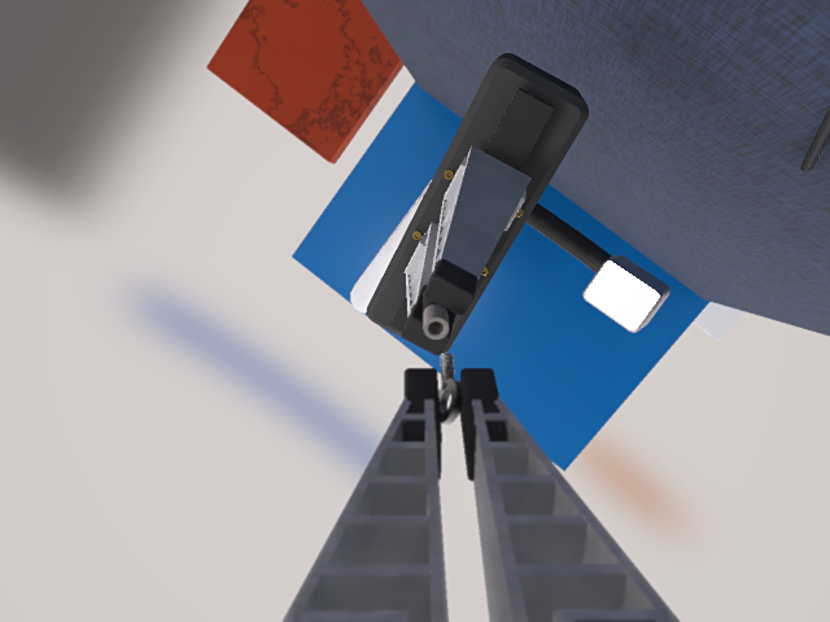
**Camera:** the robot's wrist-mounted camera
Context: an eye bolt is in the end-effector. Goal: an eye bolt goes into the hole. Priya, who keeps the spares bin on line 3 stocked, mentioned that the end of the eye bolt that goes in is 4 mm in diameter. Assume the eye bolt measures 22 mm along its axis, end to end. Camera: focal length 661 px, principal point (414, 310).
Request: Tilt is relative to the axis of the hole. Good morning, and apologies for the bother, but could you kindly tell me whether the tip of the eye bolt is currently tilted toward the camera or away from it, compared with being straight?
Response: Toward

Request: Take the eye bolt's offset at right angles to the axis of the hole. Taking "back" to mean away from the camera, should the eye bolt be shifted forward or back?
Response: back

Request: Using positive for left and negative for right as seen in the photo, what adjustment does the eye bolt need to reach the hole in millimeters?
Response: +3 mm

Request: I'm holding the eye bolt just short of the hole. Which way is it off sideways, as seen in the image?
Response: Right.

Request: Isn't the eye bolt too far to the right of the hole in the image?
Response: Yes
